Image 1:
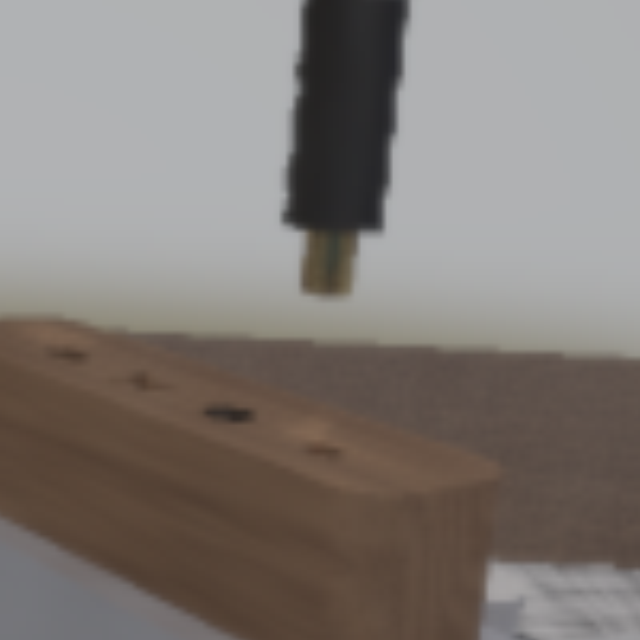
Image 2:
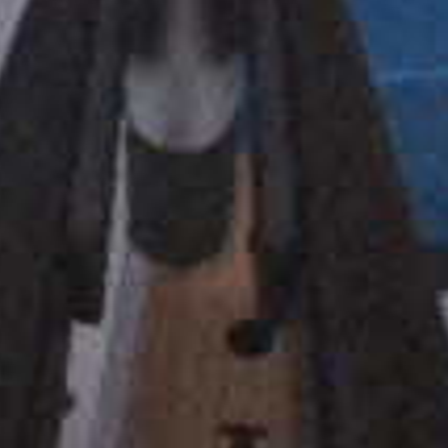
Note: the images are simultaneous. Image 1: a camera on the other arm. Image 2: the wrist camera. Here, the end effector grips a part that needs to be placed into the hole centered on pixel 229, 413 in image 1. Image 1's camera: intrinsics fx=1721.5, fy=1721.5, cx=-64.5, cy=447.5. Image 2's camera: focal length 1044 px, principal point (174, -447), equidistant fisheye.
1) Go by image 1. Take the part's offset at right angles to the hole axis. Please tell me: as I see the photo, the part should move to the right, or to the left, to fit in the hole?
To the left
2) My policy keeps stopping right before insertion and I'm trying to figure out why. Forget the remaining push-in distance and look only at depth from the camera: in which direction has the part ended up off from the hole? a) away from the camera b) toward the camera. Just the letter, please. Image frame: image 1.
a
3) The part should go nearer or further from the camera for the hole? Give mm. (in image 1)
Nearer, 4.1 mm.
